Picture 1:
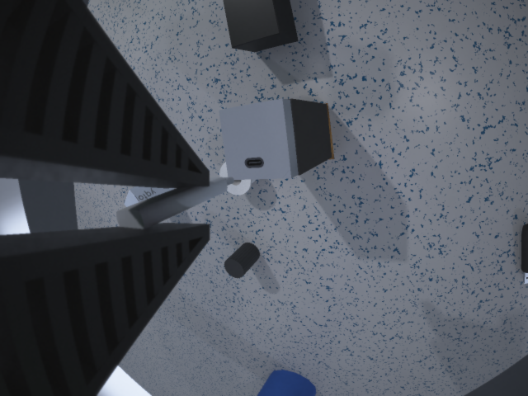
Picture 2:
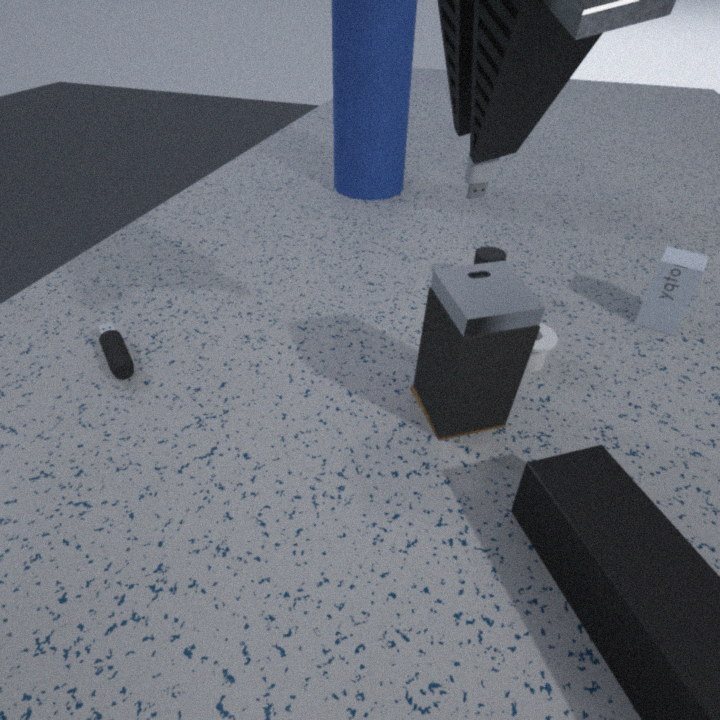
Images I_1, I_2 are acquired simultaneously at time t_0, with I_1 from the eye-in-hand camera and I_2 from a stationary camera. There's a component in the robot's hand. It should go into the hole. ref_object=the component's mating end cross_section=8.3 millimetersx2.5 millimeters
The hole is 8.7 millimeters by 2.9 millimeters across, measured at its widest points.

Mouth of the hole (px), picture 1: (254, 162)
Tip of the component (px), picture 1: (225, 180)
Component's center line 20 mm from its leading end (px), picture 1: (188, 195)
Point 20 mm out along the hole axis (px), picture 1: (231, 170)
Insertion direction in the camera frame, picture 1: [0.46, -0.28, 0.84]
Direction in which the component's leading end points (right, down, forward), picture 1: [0.45, -0.29, 0.84]
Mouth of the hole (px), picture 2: (479, 274)
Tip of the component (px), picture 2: (475, 196)
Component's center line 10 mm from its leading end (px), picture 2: (480, 172)
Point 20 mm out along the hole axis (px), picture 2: (488, 235)
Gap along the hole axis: 37.8 mm
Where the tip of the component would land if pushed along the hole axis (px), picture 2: (459, 276)
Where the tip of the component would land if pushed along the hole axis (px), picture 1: (270, 163)
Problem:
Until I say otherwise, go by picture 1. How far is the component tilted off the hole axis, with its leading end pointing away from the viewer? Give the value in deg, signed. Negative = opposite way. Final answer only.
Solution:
0
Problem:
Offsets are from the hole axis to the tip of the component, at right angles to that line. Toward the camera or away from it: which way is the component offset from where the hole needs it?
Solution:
Toward
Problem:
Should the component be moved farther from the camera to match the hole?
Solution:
Yes
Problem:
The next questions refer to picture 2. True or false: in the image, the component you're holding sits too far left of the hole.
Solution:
True
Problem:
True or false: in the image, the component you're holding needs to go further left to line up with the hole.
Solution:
False
